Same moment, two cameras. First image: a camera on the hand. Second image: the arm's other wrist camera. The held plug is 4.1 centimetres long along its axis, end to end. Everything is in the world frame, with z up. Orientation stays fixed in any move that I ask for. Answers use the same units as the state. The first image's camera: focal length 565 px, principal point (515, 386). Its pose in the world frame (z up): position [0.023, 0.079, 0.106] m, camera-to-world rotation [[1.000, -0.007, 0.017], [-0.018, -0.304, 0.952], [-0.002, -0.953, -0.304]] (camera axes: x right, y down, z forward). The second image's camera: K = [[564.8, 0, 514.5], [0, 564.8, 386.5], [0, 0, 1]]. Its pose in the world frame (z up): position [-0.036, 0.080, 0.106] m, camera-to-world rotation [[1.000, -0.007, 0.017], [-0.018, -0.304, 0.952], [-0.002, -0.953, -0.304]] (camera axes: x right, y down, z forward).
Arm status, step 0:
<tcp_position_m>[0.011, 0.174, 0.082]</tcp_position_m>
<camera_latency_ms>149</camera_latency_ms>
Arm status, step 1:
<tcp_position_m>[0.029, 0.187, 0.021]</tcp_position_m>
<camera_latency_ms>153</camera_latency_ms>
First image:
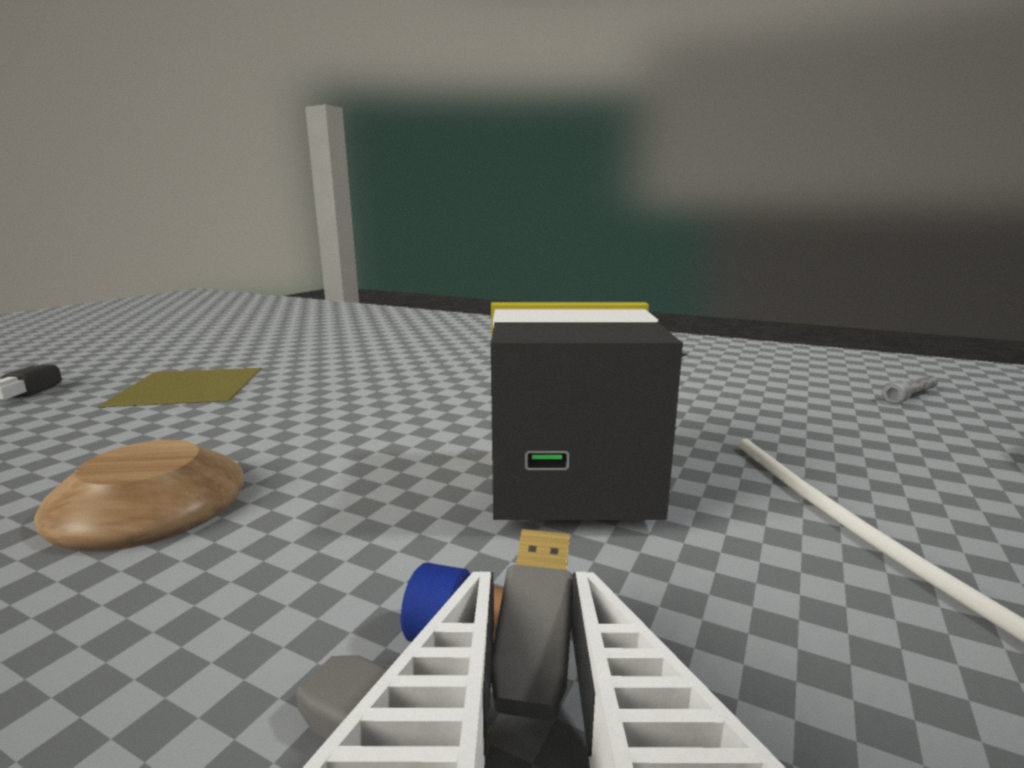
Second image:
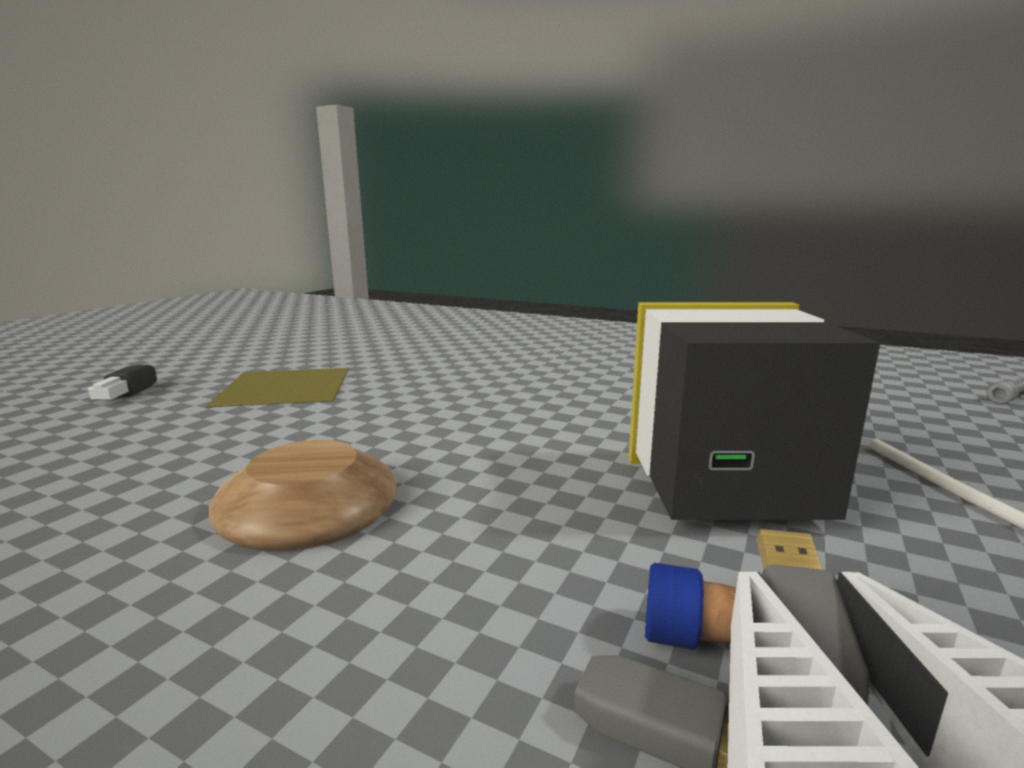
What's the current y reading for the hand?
0.187
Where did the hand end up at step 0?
[0.011, 0.174, 0.082]
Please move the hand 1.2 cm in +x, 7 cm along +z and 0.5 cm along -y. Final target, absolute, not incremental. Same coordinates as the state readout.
[0.041, 0.182, 0.091]
